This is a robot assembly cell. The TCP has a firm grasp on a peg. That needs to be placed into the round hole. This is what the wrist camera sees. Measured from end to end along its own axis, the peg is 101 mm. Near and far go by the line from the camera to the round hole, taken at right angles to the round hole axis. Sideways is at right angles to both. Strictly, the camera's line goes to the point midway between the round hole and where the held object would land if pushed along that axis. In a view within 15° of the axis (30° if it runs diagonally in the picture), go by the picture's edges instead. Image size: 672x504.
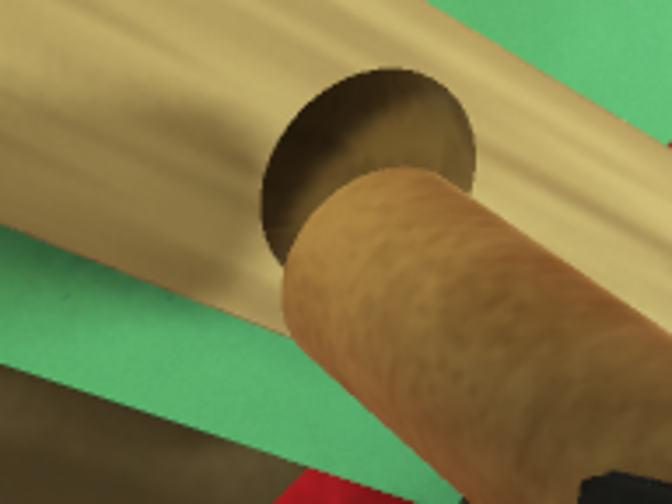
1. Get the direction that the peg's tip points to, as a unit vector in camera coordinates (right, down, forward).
[-0.62, -0.34, 0.71]

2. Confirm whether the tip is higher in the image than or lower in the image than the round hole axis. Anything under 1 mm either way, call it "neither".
Lower

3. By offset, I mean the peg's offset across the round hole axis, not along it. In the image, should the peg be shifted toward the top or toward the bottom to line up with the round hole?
Toward the top

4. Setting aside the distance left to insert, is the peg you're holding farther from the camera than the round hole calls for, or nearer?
Nearer

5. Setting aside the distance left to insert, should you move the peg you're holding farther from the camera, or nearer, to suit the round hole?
Farther

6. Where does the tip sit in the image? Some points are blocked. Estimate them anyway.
(382, 270)

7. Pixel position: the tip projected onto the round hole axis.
(431, 226)

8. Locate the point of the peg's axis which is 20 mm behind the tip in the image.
(487, 353)

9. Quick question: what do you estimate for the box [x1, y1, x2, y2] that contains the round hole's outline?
[260, 68, 475, 294]

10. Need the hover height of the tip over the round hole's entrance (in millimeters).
12.7

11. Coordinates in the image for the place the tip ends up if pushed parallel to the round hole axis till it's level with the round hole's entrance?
(324, 224)
